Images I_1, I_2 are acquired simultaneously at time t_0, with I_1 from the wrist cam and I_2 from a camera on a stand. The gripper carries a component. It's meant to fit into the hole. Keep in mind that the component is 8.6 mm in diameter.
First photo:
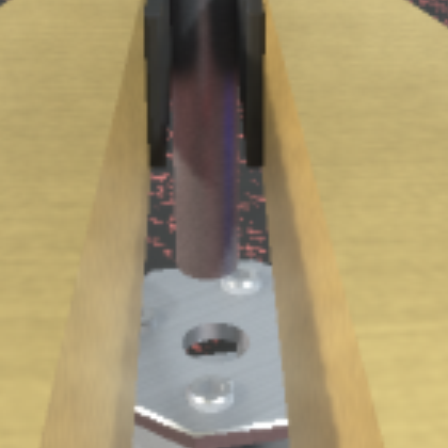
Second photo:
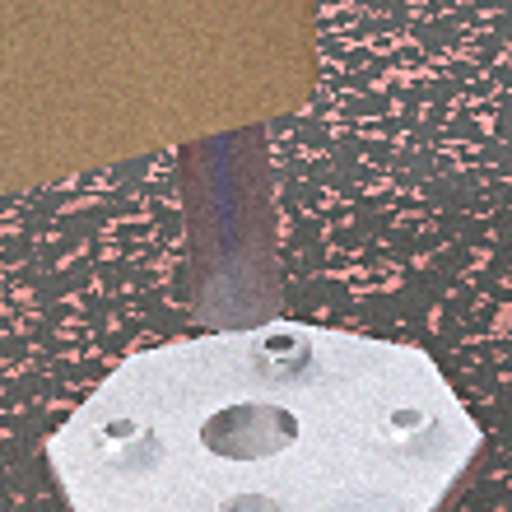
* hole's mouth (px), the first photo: (215, 342)
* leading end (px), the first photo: (207, 262)
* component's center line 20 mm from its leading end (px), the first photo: (205, 132)
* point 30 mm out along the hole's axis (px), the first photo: (213, 159)
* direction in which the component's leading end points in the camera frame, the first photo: [0.00, 0.94, 0.33]
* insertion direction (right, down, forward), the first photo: [0.00, 0.94, 0.33]
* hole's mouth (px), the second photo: (249, 431)
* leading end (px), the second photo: (237, 308)
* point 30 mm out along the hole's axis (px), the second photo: (226, 169)
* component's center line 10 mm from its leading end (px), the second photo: (229, 219)
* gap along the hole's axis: 14.0 mm
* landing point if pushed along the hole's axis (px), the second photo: (247, 425)
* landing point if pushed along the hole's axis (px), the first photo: (209, 342)
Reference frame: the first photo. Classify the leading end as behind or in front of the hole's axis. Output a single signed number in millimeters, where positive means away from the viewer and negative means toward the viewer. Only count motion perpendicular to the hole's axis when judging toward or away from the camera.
-0.1
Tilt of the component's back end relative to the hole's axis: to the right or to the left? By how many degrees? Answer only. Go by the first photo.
0°
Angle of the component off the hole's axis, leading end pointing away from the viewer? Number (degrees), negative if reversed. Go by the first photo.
0
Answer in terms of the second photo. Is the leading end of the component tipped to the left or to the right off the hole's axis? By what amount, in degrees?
0°
